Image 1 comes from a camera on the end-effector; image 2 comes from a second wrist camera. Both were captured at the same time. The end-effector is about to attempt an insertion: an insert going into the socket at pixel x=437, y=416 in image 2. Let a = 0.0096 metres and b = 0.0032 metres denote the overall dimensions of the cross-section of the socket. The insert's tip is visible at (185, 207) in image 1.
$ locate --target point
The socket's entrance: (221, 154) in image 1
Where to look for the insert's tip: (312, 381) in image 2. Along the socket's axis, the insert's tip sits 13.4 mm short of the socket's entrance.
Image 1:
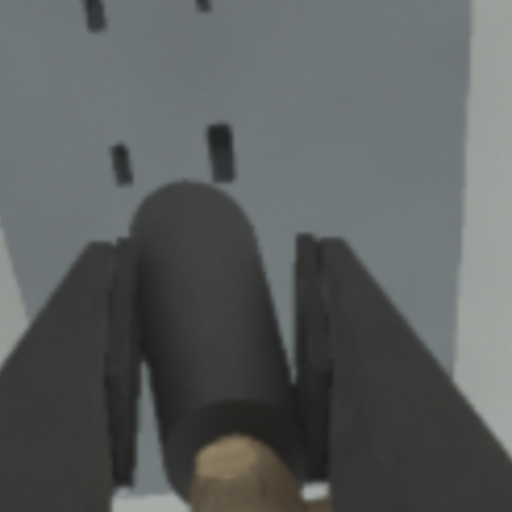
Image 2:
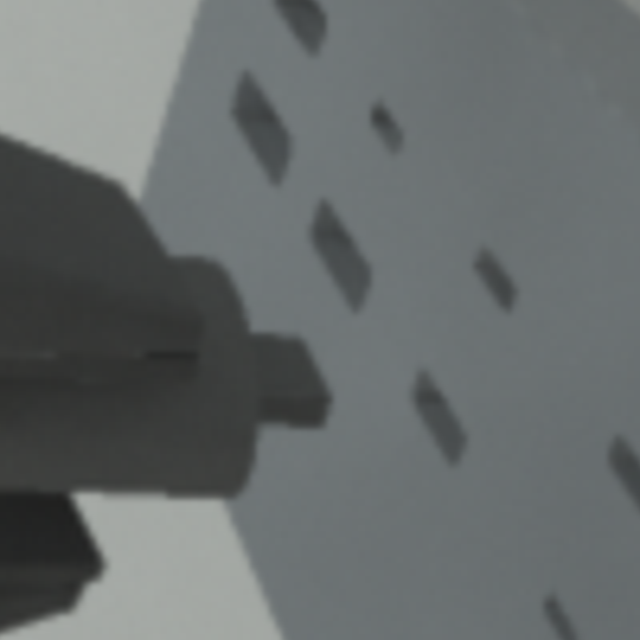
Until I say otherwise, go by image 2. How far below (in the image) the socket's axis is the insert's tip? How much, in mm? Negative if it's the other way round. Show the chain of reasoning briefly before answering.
Tip at (312, 381), socket at (437, 416)
Gap along the axis ≈ 13.4 mm
Pushed straight in, it lands at (480, 397)
Its miss has a component of 23.1 px toward the top of the picture
Scale that way ≈ 13.62 px/mm
Offset = 23.1 / 13.62 = 1.7 mm
Answer: -1.7

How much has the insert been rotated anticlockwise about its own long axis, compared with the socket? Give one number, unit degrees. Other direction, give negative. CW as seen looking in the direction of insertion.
6

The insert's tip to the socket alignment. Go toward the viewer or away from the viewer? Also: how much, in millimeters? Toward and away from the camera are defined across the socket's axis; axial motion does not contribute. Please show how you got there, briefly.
Image 2: tip at (312, 381), socket at (437, 416)
Image 1: tip at (185, 207), socket at (221, 154)
Let g be the gap along the axis, d the offset away from image 2's camera, and s the offset downward in image 2
s ≈ -1.7 mm
In image 2 it looks 8.8 mm out along the axis: 0.87 g + 0.48 d = 8.8
In image 1 it looks -4.7 mm across the axis (right is positive): 0.54 d + 0.84 s = -4.7
Solving: g = 13.5 mm, d = -6.1 mm
Answer: away, 6.1 mm

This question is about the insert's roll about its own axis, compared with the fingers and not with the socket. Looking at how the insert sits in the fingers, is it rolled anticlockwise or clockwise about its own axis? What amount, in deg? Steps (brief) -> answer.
Across its tip, its midline runs from (308, 398) to (316, 364)
Square in the fingers, that would run from (307, 396) to (317, 366)
So it's rolled about 10° anticlockwise
Answer: anticlockwise, 10°

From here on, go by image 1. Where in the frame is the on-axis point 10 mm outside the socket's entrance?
(228, 209)

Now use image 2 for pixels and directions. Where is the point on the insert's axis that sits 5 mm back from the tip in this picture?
(243, 376)

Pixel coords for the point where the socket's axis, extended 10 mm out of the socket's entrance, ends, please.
(317, 406)

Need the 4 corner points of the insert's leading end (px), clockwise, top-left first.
(301, 334), (333, 395), (324, 430), (293, 368)

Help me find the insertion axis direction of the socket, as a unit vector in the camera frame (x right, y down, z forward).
[0.93, 0.07, 0.37]

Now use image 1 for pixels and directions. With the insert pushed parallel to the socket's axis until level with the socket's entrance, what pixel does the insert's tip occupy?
(179, 132)

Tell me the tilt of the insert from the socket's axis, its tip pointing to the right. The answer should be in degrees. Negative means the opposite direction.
-5

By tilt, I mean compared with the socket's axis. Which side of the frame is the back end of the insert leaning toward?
Right
